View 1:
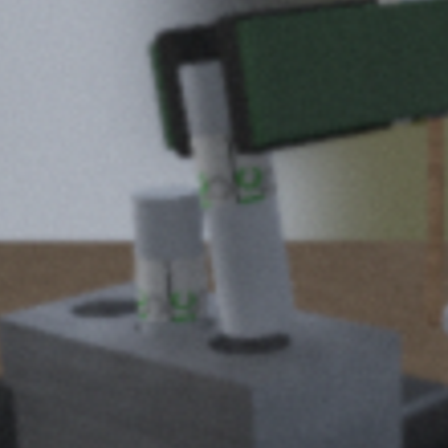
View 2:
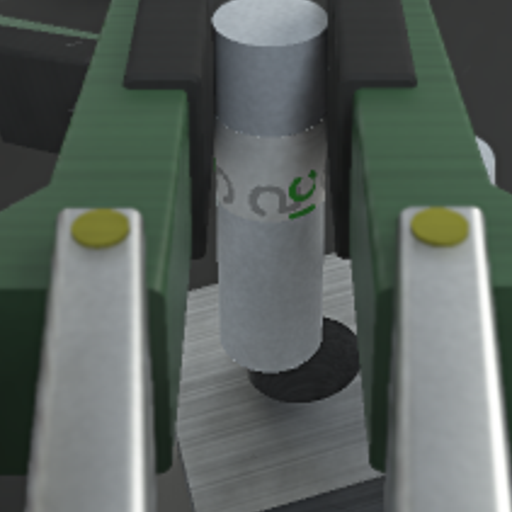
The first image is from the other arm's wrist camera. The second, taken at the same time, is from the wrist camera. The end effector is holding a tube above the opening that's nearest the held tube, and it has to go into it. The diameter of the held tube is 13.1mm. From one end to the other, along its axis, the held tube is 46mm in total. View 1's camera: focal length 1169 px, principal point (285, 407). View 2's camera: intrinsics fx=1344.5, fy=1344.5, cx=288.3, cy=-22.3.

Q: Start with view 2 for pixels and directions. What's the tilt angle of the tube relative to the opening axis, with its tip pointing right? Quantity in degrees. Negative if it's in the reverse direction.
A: -7

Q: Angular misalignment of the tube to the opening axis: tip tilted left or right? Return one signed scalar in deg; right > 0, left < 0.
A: -7

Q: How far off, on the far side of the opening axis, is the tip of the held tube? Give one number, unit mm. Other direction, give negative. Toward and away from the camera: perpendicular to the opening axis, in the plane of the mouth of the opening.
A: +0.6
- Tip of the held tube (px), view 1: (260, 329)
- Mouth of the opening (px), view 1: (250, 342)
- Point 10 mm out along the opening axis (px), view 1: (248, 288)
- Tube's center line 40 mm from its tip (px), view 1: (224, 99)
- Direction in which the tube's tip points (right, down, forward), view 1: [0.15, 0.95, 0.27]
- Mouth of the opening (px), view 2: (304, 357)
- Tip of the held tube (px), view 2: (270, 340)
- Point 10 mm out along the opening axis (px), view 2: (295, 299)
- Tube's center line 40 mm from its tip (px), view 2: (270, 66)
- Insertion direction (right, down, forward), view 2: [0.11, 0.87, 0.48]
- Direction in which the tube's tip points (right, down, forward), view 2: [0.00, 0.90, 0.43]
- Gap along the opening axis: 3.3 mm
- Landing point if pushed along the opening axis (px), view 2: (273, 359)
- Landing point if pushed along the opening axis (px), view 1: (261, 347)
